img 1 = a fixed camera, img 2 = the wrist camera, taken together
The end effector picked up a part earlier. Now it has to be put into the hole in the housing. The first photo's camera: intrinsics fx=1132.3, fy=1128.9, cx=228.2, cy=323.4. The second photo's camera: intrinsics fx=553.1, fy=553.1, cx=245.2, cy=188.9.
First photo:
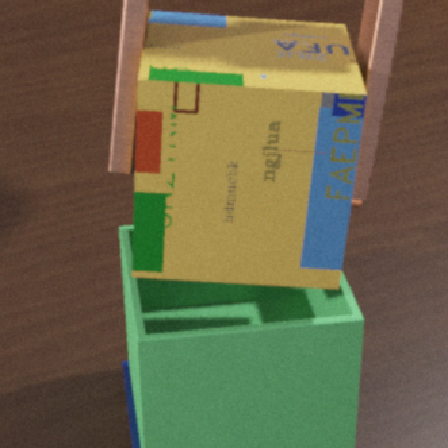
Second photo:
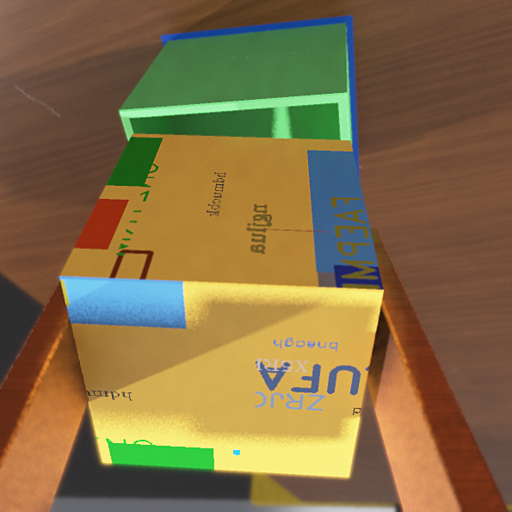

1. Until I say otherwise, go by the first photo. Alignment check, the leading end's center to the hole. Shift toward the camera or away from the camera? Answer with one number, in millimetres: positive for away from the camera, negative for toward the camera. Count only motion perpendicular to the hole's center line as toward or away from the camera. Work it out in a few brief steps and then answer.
The first photo: leading end at (234, 236), hole at (233, 269)
The second photo: leading end at (240, 224), hole at (245, 197)
Let g be the gap along the axis, d the offset away from the first photo's camera, and s the offset to the right in the first photo
s ≈ 0.2 mm
In the first photo it looks 9.6 mm out along the axis: 0.85 g + 0.53 d = 9.6
In the second photo it looks 7.8 mm out along the axis: 0.6 g - 0.79 d - 0.14 s = 7.8
Solving: g = 11.9 mm, d = -0.9 mm
Answer: 0.9
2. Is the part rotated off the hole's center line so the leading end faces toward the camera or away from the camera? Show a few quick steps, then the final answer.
If it were straight, the part would be seen about 60° from end-on
It's seen about 63° from end-on
Its back end leans 63 - 60 = 3° away from the camera, so its leading end points toward the camera
Answer: Toward
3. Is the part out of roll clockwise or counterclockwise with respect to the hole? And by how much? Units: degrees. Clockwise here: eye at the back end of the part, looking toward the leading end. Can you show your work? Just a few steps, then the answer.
Across its leading end, its midline runs from (137, 230) to (330, 242)
Matched to the hole, that would run from (138, 237) to (327, 235)
So it's rolled about 9° clockwise
Answer: Clockwise, 9 degrees
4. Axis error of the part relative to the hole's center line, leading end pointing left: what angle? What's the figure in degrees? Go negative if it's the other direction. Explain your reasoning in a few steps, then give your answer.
Leading end at (234, 236)
50 mm back along its center line: (248, 69)
If it were straight, that would be at (233, 72)
The difference has a component of 15.3 px right
At about 3.79 px/mm, that's 15.3 / 3.79 = 4.0 mm
Its back end leans asin(4.0 / 50) = 5° that way, so its leading end points left
Answer: 5
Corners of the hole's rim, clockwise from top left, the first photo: (127, 229), (308, 213), (353, 314), (145, 334)
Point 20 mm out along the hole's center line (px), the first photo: (233, 210)
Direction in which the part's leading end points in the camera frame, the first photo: [-0.07, 0.85, 0.53]
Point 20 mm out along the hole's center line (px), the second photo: (235, 241)
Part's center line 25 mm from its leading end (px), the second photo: (233, 285)
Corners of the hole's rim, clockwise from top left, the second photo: (129, 118), (338, 102), (348, 267), (174, 270)
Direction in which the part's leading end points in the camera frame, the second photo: [0.06, -0.53, 0.84]
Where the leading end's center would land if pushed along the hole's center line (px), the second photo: (246, 199)
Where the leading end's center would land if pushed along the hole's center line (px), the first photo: (234, 270)
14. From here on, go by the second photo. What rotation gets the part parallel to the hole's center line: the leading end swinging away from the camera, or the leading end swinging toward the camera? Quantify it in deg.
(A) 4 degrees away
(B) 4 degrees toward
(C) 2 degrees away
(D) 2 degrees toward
B
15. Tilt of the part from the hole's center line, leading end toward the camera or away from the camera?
Away
